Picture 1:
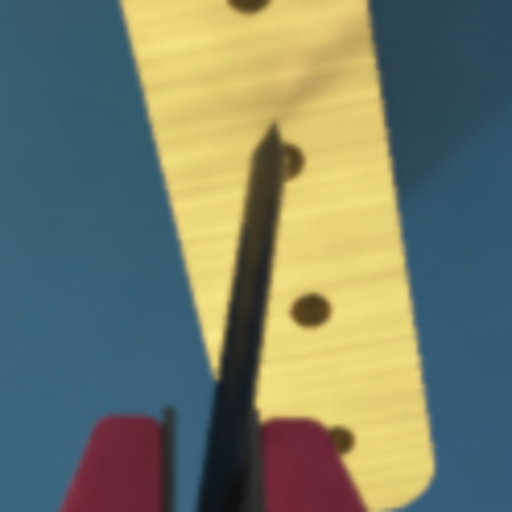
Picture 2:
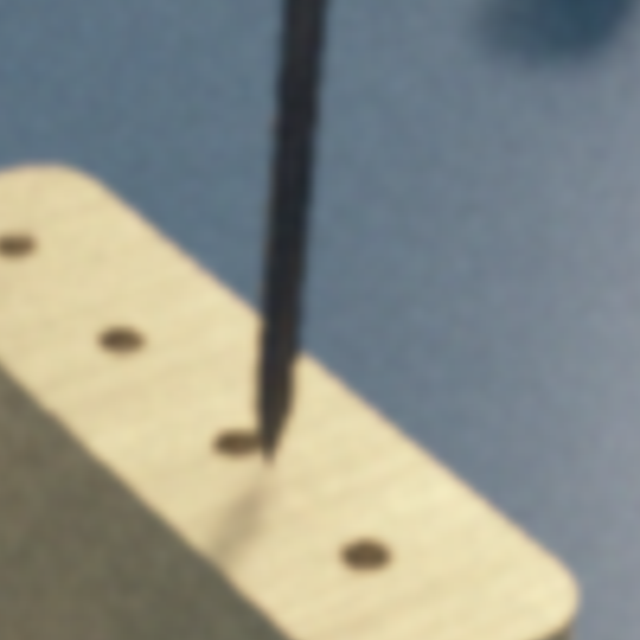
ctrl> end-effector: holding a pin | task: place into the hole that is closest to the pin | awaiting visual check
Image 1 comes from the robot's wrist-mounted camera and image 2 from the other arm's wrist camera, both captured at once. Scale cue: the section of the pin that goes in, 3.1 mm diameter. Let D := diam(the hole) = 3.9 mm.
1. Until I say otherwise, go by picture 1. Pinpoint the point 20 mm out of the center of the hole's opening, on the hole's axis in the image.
[298, 292]
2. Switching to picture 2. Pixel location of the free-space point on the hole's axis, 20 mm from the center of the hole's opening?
[238, 202]
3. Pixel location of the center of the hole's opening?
[237, 443]
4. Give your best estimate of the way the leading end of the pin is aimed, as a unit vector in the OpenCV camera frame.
[-0.07, 0.96, 0.25]
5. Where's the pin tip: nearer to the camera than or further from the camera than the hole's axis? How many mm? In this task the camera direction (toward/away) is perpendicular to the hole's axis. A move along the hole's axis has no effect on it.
Nearer, 3.1 mm
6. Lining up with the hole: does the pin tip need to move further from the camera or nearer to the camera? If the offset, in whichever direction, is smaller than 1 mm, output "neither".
Further
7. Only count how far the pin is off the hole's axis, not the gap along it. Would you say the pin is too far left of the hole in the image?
No
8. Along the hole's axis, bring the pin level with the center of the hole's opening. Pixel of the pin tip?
[268, 469]
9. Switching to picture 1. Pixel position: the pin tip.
[274, 124]
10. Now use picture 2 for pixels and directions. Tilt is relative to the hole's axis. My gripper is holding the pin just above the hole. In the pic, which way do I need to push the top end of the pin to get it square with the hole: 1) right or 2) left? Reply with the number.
2
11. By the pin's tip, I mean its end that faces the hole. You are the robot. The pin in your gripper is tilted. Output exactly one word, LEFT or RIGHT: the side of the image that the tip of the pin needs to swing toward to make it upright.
RIGHT
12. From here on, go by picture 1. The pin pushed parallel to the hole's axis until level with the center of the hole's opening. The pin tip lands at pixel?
[274, 123]
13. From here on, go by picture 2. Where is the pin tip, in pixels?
[268, 467]
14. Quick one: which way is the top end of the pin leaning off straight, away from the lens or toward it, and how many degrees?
Away from the lens, 12.2°
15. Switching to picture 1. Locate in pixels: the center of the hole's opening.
[282, 162]
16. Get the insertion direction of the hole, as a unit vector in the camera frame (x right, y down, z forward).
[0.01, -0.63, 0.77]
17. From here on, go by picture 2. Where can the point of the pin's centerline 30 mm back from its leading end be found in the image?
[301, 58]
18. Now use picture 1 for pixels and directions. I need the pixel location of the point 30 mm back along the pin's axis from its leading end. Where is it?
[237, 382]
